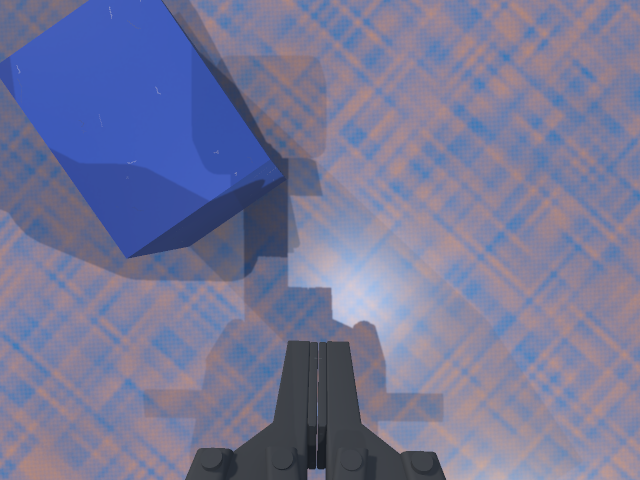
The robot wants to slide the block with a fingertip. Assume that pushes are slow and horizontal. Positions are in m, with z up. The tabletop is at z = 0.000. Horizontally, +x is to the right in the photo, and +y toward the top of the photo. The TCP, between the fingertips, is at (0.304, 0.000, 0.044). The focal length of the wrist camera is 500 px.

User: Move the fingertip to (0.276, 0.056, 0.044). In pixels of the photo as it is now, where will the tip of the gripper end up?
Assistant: (218, 165)

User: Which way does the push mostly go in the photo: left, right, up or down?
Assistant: up

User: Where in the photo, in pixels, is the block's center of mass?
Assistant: (168, 134)

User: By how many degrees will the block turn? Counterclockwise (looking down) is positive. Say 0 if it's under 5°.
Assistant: 11

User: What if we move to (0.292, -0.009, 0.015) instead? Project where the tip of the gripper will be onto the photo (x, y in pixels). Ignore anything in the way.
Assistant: (283, 367)

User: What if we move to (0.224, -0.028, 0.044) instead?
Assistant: (37, 461)
